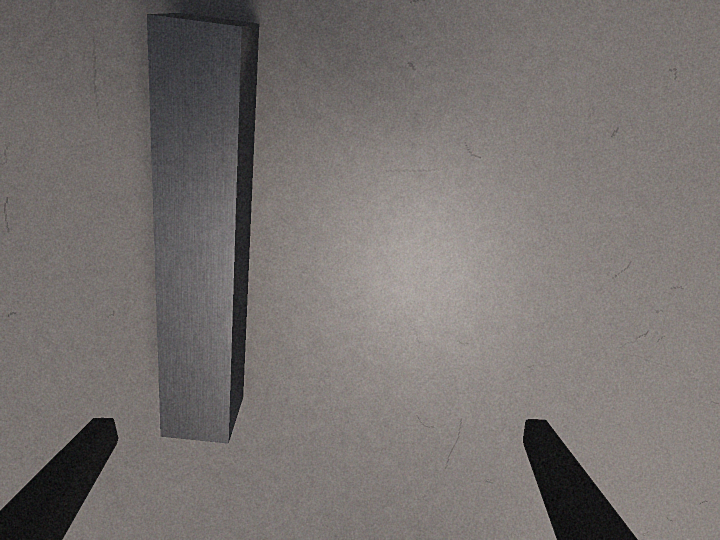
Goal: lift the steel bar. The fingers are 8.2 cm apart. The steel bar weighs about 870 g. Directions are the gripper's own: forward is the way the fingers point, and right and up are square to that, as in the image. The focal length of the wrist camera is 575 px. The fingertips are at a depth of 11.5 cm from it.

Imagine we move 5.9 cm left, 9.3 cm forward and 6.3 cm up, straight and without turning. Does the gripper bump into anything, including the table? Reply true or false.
false
